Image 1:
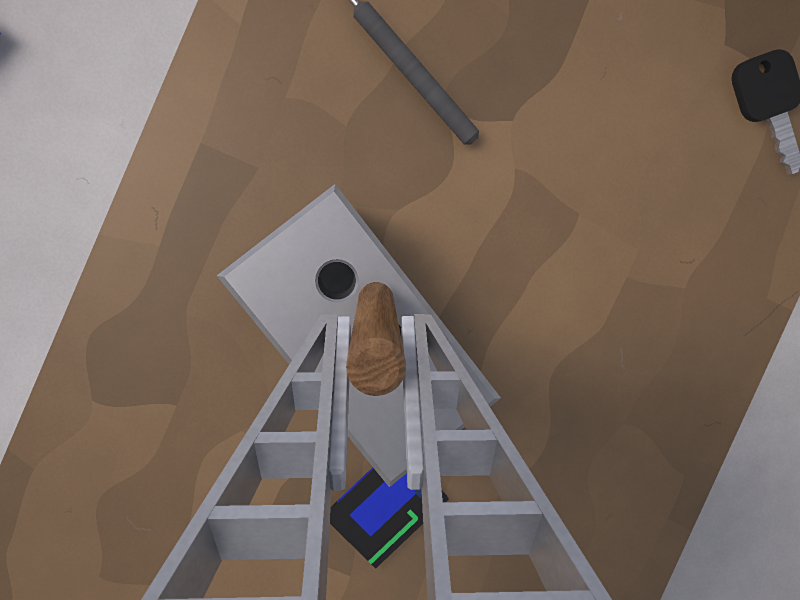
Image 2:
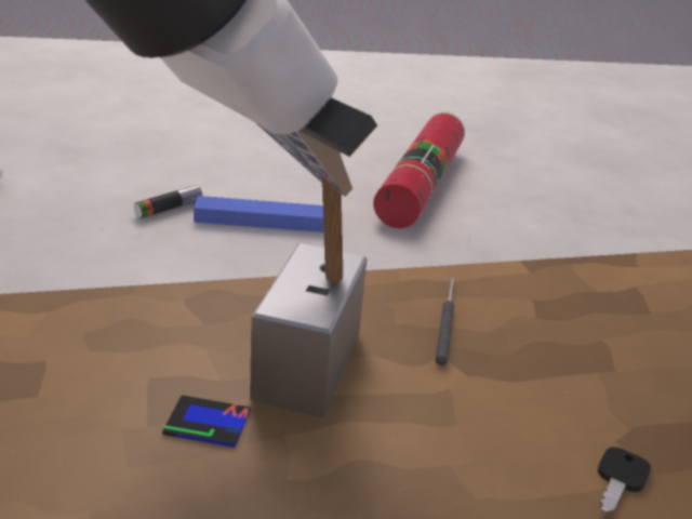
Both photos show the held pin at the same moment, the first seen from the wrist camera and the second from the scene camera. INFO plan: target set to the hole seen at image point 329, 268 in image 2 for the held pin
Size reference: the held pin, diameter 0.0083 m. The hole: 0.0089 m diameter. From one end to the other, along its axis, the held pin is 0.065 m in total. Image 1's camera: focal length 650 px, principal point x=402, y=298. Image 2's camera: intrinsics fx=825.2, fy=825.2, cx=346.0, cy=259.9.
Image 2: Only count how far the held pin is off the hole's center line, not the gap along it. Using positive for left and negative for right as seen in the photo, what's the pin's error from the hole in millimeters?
-2.4 mm

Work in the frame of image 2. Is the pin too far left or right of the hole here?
right

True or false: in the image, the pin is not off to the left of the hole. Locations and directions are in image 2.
True

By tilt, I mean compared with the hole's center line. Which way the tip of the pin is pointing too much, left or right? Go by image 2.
It points too much to the right.

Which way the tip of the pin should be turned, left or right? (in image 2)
It should be turned to the left.

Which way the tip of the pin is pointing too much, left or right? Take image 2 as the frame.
It points too much to the right.

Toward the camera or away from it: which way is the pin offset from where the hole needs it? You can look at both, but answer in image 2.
Toward
